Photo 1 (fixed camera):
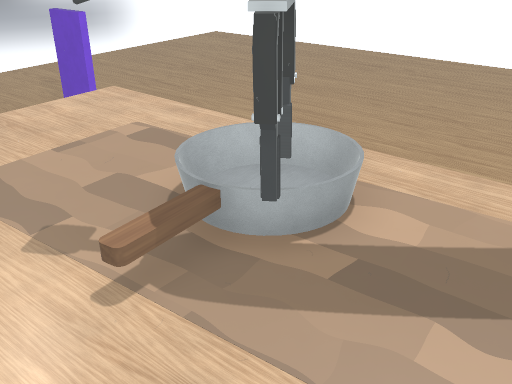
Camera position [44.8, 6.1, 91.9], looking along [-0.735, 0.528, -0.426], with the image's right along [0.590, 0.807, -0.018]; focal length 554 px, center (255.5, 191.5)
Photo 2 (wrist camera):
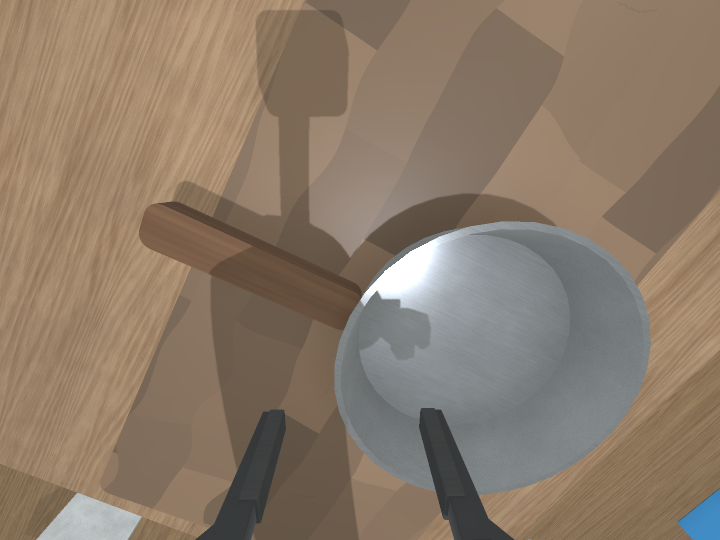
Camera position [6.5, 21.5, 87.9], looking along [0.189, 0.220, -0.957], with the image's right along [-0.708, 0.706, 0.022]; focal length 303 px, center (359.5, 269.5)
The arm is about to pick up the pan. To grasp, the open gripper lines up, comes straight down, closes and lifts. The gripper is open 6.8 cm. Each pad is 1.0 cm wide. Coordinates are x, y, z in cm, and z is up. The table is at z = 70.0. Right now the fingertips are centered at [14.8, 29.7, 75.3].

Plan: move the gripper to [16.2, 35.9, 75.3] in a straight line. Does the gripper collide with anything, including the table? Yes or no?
No
